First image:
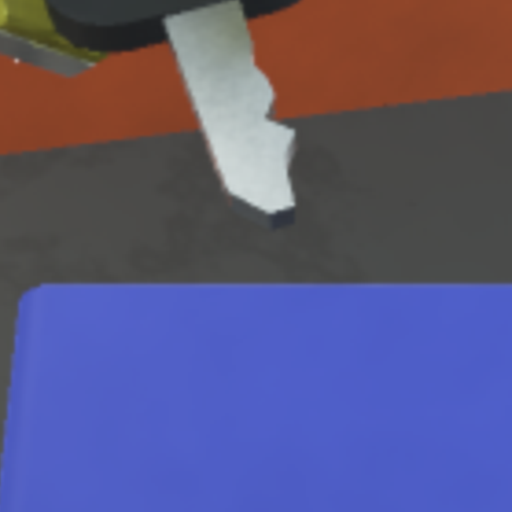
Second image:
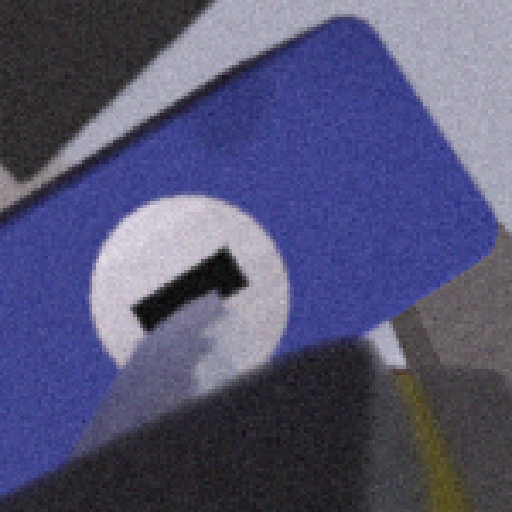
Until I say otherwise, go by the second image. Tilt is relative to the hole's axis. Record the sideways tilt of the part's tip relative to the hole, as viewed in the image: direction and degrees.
Right, 15°

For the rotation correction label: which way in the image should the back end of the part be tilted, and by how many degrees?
Right, 15°

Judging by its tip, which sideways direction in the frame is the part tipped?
Right

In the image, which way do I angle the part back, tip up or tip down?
Tip down
